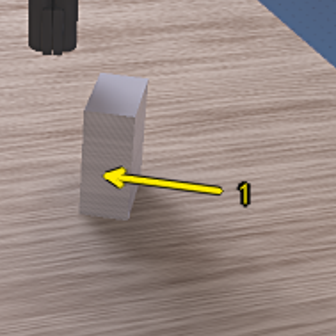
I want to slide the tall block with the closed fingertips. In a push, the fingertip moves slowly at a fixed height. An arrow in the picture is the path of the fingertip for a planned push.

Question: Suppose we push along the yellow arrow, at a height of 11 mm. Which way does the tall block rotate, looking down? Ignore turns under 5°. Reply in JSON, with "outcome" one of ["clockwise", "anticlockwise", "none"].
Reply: {"outcome": "anticlockwise"}
